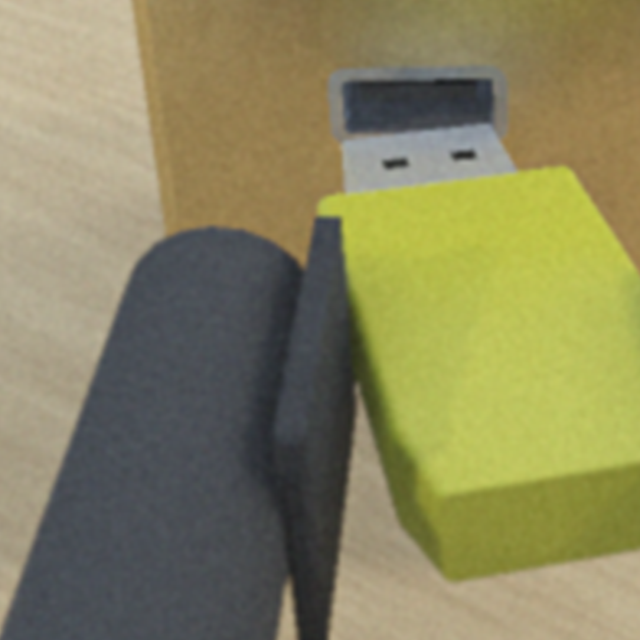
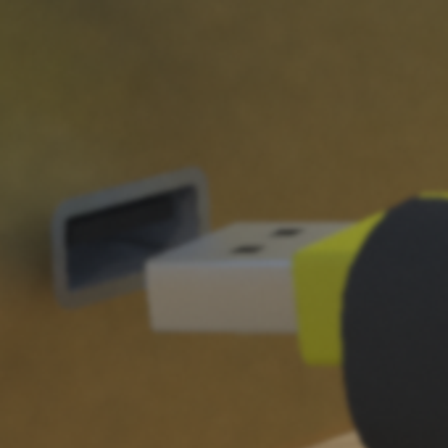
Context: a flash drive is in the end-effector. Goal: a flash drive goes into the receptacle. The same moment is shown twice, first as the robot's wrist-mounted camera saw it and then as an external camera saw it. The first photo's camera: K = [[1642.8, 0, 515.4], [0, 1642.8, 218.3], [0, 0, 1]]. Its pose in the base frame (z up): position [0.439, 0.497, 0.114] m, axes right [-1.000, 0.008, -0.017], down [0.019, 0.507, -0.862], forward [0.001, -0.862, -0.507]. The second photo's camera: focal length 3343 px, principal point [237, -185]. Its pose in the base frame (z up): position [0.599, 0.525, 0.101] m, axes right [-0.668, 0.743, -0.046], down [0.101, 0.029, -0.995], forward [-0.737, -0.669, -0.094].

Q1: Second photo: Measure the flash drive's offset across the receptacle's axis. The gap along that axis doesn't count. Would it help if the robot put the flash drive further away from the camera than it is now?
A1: No
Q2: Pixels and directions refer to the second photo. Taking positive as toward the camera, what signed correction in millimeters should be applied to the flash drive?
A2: +1 mm
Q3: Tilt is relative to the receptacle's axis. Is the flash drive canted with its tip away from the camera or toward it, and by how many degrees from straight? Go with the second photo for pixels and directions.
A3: Tip toward the camera, 12°
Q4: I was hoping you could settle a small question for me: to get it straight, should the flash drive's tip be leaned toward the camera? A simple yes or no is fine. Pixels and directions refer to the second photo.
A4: No
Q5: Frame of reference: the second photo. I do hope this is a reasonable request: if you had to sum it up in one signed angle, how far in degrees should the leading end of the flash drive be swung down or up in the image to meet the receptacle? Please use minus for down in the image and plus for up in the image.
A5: +8°
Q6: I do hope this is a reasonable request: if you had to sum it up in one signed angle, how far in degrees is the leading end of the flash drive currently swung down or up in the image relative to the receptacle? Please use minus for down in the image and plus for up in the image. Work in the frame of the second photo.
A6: -8°
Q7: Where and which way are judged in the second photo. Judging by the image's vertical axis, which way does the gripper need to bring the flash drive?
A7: Up
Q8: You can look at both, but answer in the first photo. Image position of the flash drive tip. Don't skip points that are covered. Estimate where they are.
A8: [417, 156]
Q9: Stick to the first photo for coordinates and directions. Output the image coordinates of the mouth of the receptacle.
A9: [418, 106]
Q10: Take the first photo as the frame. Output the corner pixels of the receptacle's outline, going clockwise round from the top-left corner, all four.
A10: [340, 80], [493, 77], [494, 131], [345, 134]
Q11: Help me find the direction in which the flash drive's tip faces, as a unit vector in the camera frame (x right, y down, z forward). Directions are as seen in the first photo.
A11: [-0.24, -0.43, 0.87]
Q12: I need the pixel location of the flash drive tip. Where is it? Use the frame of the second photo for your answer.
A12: [193, 276]
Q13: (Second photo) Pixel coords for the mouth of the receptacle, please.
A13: [132, 236]
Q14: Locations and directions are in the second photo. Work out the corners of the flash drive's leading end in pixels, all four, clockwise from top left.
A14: [141, 261], [234, 221], [241, 290], [149, 332]
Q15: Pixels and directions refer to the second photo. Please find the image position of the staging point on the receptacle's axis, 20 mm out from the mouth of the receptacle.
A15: [371, 274]
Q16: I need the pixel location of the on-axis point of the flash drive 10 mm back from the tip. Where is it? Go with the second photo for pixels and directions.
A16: [332, 276]
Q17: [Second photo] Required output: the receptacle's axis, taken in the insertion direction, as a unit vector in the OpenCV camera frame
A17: [-0.74, -0.03, 0.67]
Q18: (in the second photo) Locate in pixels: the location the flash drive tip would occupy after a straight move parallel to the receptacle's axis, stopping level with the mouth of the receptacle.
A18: [134, 266]
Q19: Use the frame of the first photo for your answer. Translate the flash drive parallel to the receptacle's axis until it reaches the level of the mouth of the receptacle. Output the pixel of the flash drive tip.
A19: [420, 127]
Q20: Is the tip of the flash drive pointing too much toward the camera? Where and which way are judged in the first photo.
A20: No
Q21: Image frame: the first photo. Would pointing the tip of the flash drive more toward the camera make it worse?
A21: No
